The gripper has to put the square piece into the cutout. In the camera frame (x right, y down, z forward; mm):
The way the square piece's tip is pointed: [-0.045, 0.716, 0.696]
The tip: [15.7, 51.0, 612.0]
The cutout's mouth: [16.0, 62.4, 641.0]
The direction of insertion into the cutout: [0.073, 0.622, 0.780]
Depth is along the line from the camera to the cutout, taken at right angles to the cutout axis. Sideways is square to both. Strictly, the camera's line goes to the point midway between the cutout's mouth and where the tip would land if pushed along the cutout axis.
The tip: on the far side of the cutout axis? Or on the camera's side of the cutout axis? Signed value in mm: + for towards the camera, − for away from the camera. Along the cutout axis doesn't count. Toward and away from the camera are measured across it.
+9.3

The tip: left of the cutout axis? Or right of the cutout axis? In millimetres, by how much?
1.3 mm right

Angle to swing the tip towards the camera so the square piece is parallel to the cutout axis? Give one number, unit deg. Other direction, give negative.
-6.8

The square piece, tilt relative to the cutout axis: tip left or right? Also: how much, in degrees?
7.2° left
